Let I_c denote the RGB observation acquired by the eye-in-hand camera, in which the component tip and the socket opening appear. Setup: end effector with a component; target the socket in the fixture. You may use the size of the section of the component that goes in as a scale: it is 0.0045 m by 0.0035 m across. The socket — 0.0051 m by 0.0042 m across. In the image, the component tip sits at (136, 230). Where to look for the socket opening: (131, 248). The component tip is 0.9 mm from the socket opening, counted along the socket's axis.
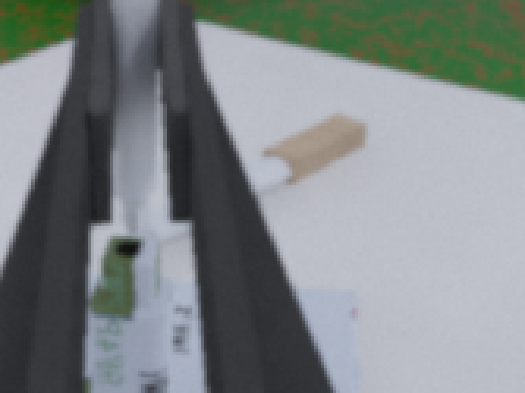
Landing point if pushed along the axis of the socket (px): (136, 235)
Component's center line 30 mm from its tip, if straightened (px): (134, 47)

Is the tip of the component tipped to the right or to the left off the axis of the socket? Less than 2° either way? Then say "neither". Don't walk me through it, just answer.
neither

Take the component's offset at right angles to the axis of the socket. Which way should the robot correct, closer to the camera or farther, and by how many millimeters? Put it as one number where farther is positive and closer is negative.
-3.8 mm

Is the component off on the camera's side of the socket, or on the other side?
the other side

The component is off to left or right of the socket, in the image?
Right

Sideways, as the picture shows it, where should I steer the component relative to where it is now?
Further left

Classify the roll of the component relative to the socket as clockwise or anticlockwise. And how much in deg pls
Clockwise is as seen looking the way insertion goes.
Can't tell exactly from this view: probably between 57° clockwise and 9° clockwise. A closer look or another angle would help.

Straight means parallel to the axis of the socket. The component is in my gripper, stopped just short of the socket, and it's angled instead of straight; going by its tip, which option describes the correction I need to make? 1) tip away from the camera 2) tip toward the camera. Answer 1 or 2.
1

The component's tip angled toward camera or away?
toward
